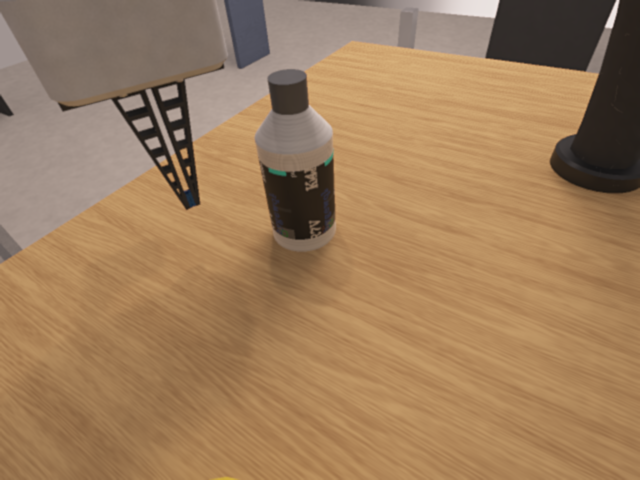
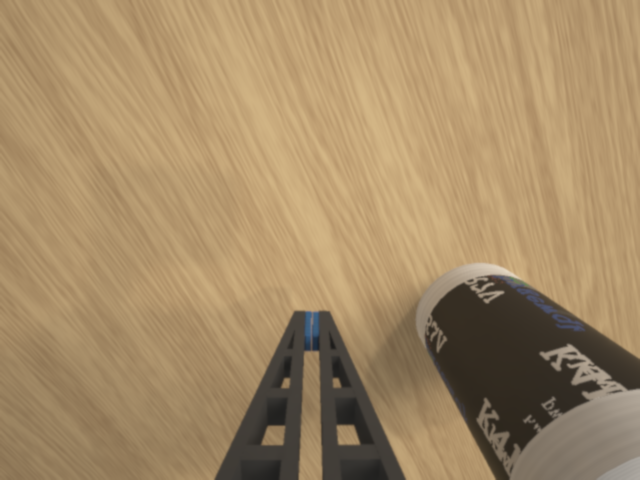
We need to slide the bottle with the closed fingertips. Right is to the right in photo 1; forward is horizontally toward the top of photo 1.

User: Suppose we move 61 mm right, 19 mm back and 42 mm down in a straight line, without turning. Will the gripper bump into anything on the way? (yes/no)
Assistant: yes
